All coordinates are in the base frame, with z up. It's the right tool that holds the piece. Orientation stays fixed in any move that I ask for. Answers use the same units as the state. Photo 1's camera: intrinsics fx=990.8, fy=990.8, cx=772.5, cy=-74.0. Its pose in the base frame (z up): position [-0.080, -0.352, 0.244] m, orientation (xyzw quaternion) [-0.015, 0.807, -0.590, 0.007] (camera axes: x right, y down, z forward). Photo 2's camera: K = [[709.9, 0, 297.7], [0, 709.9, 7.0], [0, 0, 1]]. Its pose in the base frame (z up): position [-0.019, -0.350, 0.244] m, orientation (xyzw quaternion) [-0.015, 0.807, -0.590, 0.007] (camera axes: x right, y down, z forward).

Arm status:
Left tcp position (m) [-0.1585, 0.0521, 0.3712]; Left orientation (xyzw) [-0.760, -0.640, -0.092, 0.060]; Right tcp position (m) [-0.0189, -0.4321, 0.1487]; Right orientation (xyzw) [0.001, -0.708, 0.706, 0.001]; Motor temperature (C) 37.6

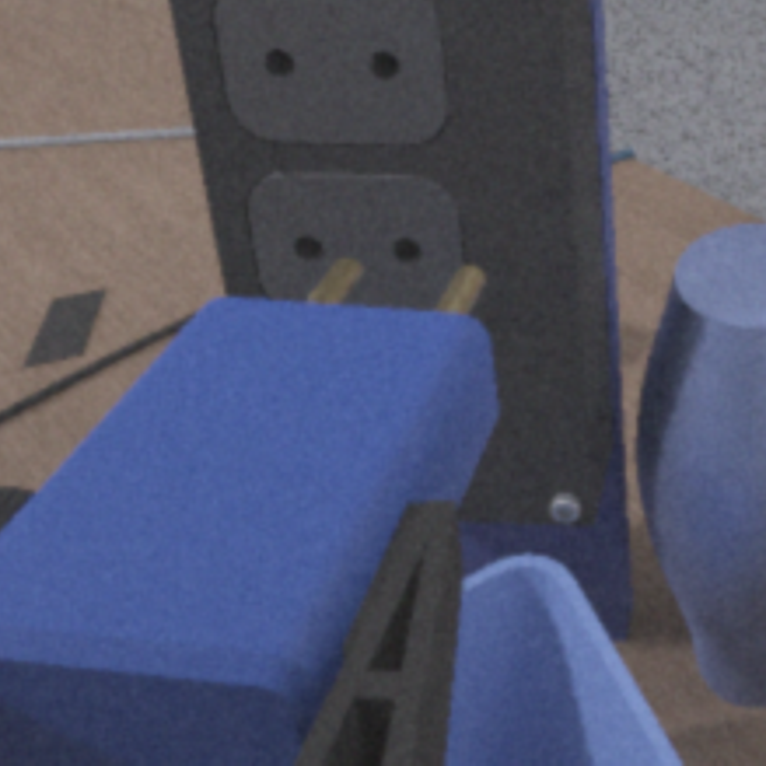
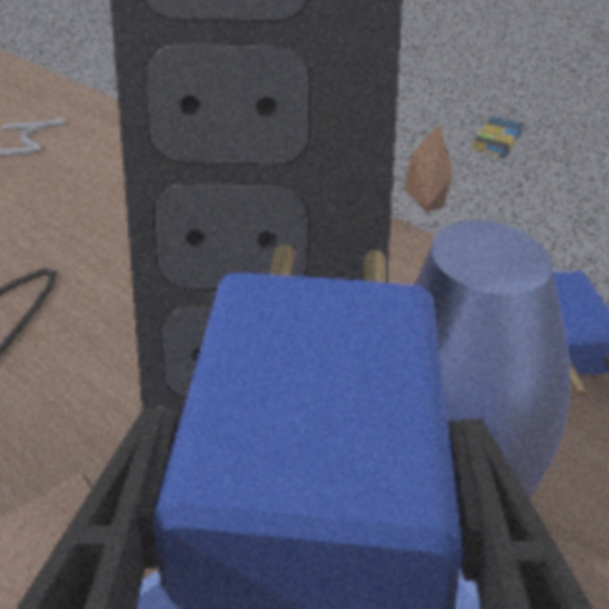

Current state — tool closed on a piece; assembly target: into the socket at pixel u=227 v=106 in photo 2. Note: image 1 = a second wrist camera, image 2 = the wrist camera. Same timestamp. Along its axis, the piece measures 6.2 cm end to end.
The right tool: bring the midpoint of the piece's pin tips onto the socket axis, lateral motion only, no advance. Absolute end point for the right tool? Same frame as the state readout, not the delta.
[0.0064, -0.4321, 0.1663]

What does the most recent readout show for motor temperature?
37.6 C
